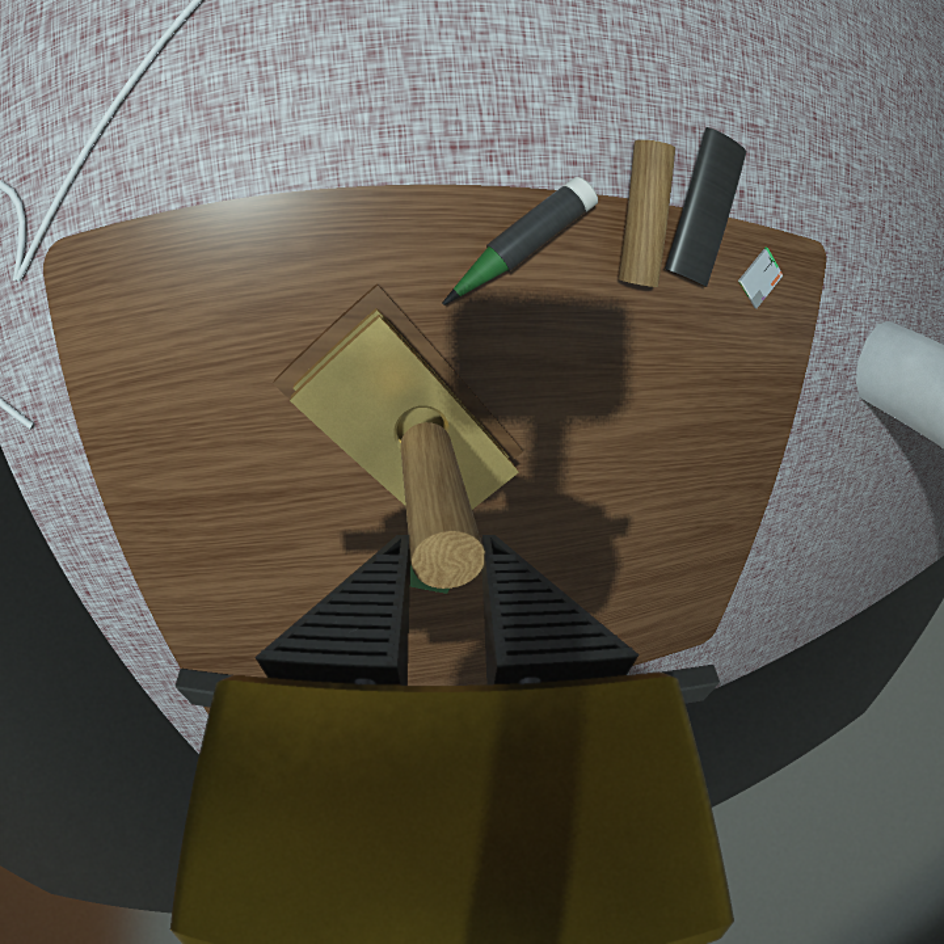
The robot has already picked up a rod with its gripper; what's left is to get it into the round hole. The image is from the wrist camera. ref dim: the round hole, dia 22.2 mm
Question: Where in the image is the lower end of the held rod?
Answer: [425, 445]
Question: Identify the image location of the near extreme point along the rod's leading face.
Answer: [417, 423]
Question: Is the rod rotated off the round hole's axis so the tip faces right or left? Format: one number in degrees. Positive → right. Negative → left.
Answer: +4
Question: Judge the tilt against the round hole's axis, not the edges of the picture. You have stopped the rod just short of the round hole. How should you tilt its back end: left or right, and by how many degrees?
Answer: Right, 4°
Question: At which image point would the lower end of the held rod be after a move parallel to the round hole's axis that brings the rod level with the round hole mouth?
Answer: [418, 424]
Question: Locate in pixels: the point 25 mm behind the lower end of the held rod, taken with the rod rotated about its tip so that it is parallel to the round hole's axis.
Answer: [437, 476]
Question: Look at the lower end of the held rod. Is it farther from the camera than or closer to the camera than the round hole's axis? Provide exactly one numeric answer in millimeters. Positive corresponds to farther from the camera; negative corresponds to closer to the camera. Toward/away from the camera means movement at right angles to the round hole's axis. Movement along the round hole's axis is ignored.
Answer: -3.9
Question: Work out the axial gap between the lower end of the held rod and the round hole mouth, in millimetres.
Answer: 21.6
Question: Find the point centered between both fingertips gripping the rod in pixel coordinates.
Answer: [446, 544]
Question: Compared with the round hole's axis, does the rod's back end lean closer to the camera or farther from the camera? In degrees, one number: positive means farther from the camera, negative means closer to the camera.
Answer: -1
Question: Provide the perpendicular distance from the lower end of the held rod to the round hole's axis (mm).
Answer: 3.9
